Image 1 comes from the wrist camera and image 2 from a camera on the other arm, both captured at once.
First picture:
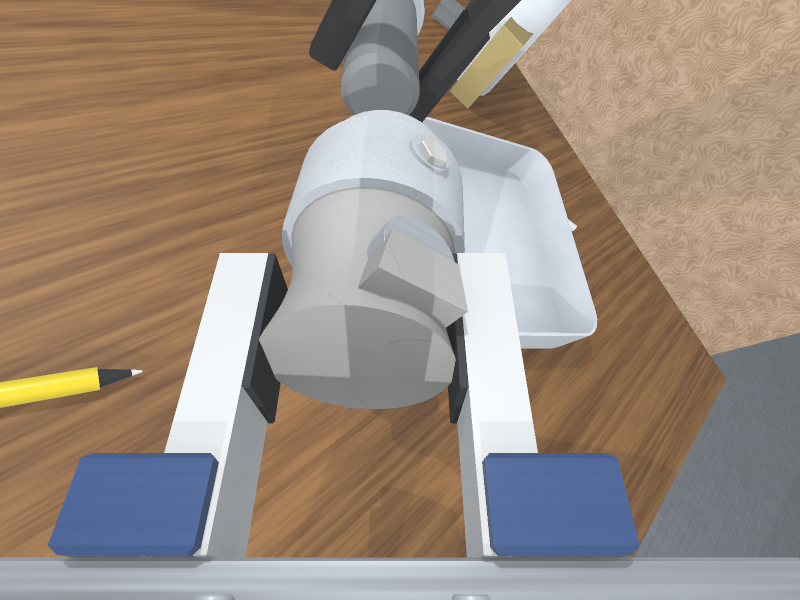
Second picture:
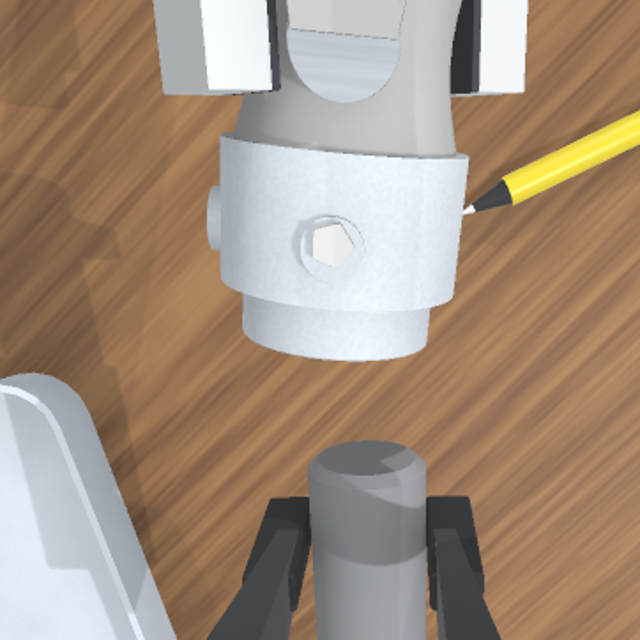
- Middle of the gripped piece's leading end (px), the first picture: [385, 168]
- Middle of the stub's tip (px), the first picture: [380, 95]
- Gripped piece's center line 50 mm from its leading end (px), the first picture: [364, 313]
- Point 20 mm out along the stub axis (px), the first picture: [378, 139]
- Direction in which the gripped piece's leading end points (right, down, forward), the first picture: [0.06, -0.78, 0.62]
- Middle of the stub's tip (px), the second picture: [366, 457]
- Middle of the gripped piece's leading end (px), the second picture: [335, 334]
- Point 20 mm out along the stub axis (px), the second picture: [363, 354]
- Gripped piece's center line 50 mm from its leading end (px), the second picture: [352, 27]
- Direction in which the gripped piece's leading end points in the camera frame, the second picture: [-0.09, 0.89, 0.44]
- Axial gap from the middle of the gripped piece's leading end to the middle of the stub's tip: 22.5 mm
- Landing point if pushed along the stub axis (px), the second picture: [340, 448]
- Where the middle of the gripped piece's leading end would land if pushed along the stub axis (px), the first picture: [386, 117]
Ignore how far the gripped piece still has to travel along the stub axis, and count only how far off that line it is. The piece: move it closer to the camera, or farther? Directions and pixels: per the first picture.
Closer
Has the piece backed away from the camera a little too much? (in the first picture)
Yes
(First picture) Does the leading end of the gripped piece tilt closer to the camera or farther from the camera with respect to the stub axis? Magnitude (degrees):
Farther, 5°
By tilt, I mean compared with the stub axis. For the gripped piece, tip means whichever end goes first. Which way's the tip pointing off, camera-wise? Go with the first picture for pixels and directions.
Away from the camera.
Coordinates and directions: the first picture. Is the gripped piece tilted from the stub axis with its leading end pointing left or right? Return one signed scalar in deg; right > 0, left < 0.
4
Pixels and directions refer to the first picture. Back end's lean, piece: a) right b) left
b
